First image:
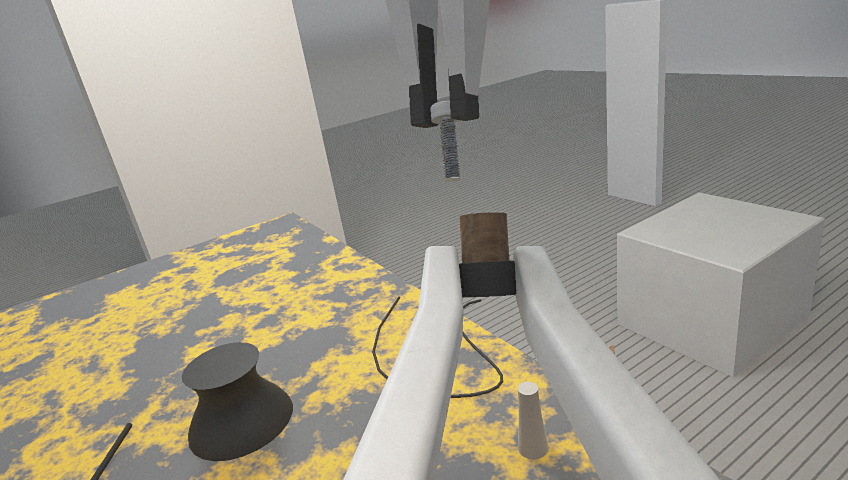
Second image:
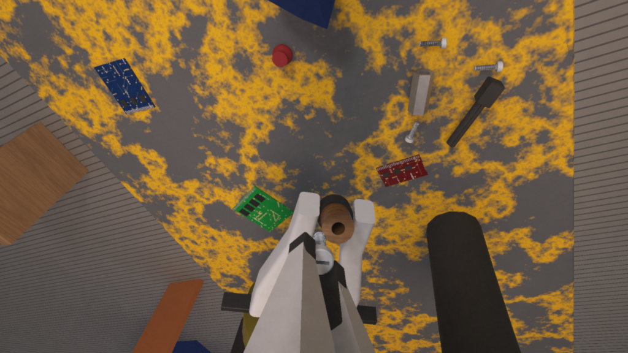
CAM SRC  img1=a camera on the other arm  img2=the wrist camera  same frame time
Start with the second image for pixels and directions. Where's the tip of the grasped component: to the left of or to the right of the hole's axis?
Left
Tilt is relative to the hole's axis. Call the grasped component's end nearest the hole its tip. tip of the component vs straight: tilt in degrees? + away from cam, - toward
+2.4°
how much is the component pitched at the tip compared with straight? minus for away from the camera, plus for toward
-2.4°
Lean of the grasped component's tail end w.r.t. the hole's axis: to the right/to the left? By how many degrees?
Left, 1.6°
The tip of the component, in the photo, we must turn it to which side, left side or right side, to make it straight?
left
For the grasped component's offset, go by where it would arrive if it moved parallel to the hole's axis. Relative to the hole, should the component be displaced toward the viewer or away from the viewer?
Away from the viewer
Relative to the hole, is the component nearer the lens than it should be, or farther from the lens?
Nearer
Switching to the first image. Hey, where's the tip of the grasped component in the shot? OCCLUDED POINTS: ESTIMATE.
(452, 179)
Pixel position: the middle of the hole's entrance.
(483, 215)
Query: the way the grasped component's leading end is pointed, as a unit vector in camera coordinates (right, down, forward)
[0.09, 0.99, -0.10]
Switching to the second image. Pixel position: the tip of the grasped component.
(319, 237)
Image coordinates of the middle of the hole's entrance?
(338, 228)
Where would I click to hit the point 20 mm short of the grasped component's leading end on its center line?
(319, 258)
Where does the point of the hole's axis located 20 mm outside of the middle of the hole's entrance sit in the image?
(343, 248)
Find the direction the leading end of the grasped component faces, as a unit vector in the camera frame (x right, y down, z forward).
[0.01, -0.19, 0.98]
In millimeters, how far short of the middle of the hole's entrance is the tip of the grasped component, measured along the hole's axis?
11.2 mm
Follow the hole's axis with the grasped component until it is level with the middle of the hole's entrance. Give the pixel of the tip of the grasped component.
(318, 227)
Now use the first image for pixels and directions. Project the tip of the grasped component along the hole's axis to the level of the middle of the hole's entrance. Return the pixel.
(454, 216)
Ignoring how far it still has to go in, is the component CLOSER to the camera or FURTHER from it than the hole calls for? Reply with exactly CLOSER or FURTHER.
CLOSER
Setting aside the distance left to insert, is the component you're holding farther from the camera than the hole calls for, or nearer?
Nearer
